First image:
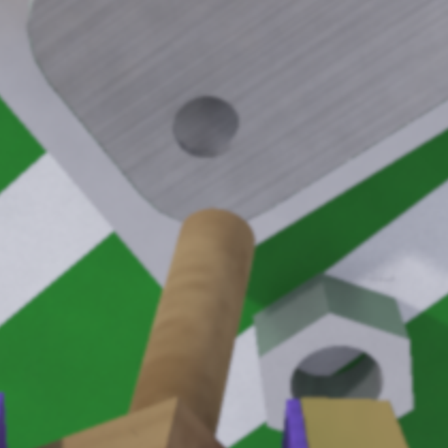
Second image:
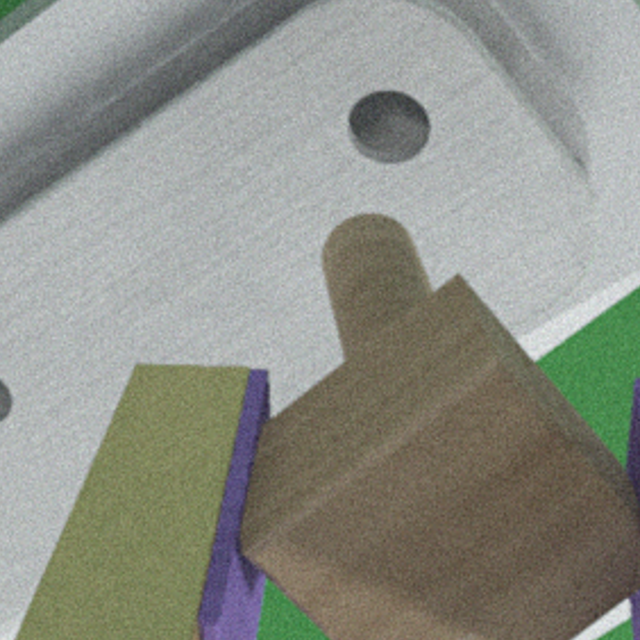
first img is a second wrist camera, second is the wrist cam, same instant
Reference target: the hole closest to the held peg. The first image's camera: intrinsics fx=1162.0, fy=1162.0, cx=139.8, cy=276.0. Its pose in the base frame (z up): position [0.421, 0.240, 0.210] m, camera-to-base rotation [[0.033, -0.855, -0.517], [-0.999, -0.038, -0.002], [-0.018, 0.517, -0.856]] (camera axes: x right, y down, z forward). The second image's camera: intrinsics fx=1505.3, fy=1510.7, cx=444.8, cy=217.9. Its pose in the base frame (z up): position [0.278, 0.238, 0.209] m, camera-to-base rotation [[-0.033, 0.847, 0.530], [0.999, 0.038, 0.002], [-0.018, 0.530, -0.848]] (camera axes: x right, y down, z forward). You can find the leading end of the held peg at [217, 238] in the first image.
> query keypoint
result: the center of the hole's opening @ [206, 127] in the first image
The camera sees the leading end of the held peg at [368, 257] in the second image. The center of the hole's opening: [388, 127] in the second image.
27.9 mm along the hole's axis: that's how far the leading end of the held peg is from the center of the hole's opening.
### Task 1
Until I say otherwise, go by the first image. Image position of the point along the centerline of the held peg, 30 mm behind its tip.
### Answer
[169, 436]
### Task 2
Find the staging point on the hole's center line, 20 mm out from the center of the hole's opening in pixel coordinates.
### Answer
[211, 195]
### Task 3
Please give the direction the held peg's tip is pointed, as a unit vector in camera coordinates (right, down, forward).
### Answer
[0.20, -0.66, 0.72]
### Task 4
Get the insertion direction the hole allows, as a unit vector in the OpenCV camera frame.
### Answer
[0.02, -0.52, 0.86]
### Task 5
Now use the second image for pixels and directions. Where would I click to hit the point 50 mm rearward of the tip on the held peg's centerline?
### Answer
[465, 560]
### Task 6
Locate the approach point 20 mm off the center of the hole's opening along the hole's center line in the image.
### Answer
[378, 226]
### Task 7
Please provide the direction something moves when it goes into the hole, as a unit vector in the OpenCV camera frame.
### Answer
[0.02, -0.53, 0.85]
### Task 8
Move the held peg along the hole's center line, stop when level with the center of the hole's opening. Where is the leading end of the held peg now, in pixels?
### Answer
[384, 114]
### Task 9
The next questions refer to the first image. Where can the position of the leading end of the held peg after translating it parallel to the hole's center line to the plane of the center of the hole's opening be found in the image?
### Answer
[209, 138]
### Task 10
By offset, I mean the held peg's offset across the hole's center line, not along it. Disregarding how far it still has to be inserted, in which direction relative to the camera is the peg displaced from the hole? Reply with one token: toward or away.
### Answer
away
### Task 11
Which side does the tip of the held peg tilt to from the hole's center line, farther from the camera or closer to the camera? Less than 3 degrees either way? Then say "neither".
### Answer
Closer
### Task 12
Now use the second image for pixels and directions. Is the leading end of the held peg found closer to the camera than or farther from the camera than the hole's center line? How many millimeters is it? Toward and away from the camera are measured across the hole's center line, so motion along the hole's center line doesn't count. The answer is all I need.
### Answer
Closer, 1.5 mm
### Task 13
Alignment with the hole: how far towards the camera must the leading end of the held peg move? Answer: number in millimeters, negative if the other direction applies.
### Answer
-1.5
